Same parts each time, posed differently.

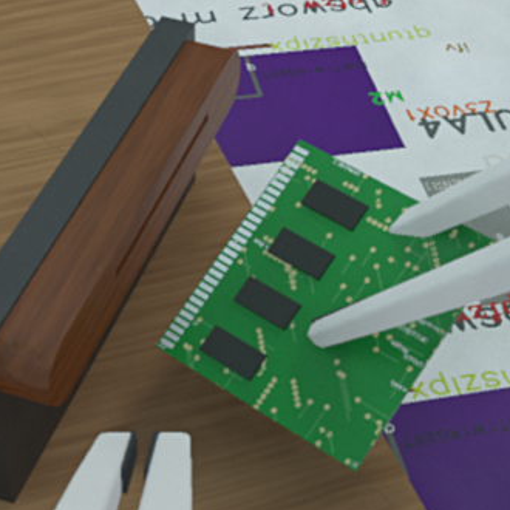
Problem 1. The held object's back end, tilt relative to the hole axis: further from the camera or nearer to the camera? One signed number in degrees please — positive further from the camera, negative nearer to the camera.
-13.3

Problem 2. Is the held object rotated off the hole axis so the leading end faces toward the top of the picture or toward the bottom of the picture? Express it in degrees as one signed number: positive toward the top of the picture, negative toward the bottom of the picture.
+13.7

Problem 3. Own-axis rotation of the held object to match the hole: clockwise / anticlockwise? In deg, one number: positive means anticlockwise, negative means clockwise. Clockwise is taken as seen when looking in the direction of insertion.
-27.5

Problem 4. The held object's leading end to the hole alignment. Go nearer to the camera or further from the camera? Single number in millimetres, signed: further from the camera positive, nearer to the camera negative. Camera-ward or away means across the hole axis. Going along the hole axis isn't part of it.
-1

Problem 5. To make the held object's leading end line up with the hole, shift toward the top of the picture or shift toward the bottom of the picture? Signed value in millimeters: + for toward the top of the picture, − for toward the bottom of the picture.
+8
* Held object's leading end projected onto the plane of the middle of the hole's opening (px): x=157, y=224
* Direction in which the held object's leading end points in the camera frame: [-0.80, -0.50, 0.33]
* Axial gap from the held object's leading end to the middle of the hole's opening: 18 mm

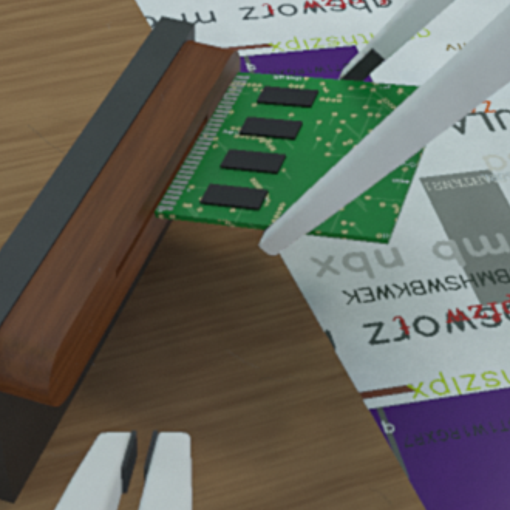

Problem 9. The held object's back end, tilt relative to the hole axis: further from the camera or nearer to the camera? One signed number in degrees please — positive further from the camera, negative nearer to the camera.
-6.7

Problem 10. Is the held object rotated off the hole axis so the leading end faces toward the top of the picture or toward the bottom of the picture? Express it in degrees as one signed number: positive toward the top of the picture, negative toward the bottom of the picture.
-7.2

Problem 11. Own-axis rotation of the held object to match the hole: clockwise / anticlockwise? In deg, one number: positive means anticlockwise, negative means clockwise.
+0.4

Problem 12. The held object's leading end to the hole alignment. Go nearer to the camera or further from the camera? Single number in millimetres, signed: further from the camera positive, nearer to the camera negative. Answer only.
-18

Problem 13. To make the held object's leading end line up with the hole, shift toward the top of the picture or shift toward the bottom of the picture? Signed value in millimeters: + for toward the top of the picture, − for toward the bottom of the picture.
-13
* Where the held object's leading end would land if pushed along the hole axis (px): x=197, y=139
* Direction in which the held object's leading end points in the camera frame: [-0.94, -0.15, 0.29]
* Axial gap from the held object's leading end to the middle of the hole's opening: 0 mm

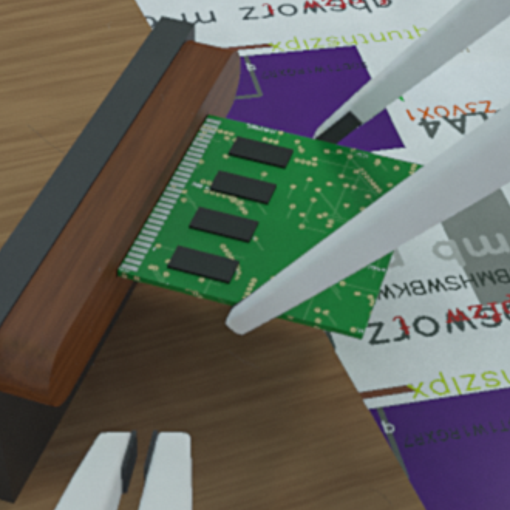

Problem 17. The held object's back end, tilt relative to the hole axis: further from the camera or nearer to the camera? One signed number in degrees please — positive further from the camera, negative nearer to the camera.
0.0

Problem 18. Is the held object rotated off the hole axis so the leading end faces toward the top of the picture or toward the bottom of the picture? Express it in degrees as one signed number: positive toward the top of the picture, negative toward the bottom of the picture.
0.0

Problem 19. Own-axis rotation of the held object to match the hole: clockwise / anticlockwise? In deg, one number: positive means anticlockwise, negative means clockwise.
0.0

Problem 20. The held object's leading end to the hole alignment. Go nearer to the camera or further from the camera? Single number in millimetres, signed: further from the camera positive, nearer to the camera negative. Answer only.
0

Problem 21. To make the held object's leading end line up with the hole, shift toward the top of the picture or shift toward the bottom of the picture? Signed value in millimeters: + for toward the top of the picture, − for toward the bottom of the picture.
0
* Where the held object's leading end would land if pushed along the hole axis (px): x=165, y=189
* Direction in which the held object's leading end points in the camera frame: [-0.95, -0.26, 0.16]
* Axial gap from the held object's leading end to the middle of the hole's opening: 0 mm

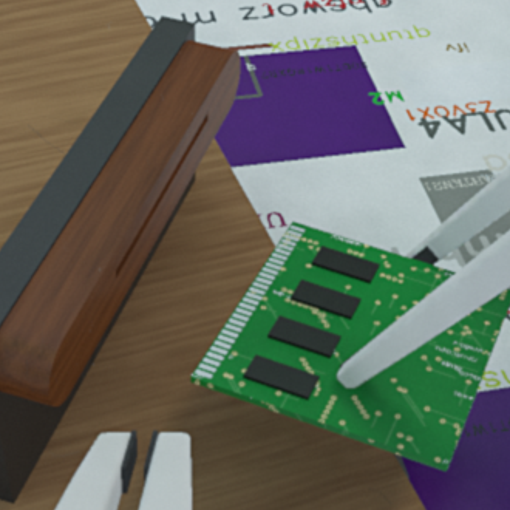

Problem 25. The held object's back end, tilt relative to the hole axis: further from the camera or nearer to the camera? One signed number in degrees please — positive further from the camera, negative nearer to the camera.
-2.8

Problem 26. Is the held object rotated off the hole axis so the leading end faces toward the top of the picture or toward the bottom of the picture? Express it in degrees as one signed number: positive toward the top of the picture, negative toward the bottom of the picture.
+3.5

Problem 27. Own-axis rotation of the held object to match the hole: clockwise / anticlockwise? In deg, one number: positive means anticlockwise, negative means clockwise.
+5.2

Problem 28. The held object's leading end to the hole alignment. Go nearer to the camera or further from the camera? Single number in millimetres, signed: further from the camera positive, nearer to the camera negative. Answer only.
+10

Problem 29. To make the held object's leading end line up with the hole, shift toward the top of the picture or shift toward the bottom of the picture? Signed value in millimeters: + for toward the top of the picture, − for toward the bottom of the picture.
+19
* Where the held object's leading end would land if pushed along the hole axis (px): x=133, y=266
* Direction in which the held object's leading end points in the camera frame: [-0.93, -0.32, 0.20]
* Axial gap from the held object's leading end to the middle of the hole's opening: 27 mm

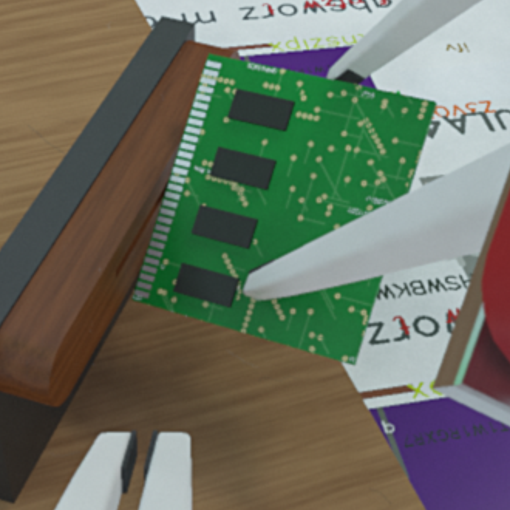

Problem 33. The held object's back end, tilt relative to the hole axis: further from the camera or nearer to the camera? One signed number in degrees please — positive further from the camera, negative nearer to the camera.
-9.7

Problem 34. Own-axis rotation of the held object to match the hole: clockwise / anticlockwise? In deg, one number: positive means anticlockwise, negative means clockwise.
-38.3

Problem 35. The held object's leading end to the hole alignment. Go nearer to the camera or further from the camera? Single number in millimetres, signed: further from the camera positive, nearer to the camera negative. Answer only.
+2

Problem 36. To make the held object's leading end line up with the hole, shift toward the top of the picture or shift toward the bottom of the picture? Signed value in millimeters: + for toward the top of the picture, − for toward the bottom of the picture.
-3
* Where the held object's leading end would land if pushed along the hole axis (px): x=165, y=176
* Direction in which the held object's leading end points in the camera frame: [-0.90, -0.28, 0.32]
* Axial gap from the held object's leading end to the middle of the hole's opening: 1 mm

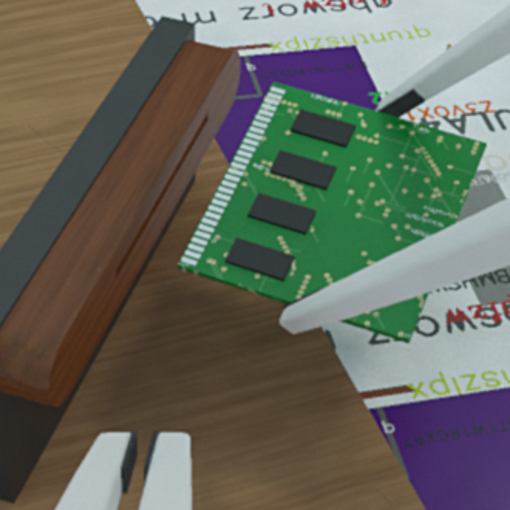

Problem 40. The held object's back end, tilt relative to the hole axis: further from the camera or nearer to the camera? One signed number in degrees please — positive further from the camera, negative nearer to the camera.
-2.2

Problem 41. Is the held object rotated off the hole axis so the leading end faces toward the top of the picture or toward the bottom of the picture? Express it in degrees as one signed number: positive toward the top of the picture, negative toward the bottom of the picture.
+3.2

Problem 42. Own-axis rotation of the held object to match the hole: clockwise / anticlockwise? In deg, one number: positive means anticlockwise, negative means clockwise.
-11.6

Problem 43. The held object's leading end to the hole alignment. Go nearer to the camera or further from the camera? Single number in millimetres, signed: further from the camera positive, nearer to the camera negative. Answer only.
-9

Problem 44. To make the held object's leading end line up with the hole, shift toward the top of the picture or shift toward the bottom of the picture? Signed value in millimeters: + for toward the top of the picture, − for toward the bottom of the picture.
-8
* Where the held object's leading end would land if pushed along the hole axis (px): x=182, y=160
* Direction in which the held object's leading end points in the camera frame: [-0.93, -0.32, 0.18]
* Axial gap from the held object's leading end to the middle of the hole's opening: 12 mm
